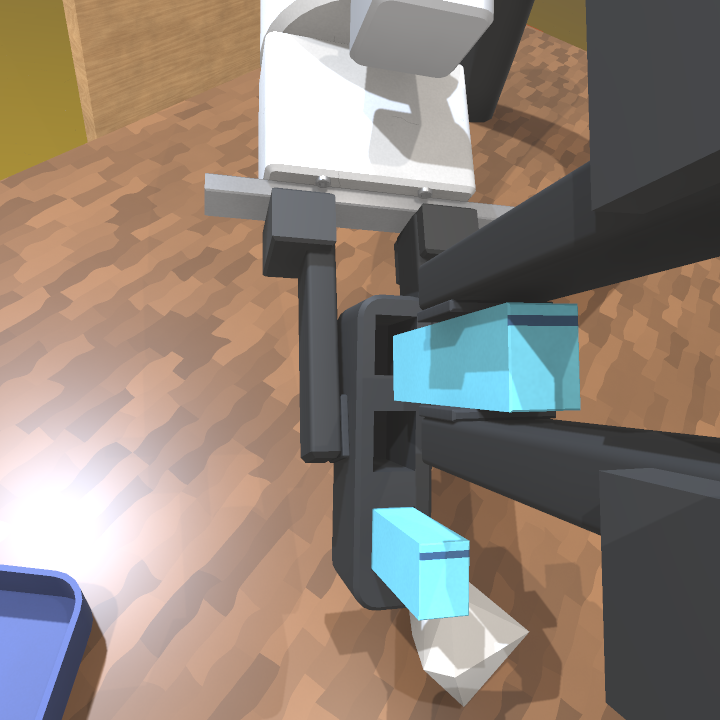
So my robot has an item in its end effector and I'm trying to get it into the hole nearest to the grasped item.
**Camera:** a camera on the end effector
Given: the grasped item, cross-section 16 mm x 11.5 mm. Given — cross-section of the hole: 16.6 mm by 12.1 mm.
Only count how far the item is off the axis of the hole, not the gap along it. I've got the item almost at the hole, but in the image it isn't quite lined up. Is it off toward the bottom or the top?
bottom
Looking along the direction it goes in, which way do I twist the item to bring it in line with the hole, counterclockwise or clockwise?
Twist it 2° clockwise.
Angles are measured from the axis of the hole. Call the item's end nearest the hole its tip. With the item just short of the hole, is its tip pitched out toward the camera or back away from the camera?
Back away from the camera
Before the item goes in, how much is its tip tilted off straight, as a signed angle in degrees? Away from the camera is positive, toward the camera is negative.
+2°
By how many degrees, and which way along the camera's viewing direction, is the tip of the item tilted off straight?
2° away from the camera
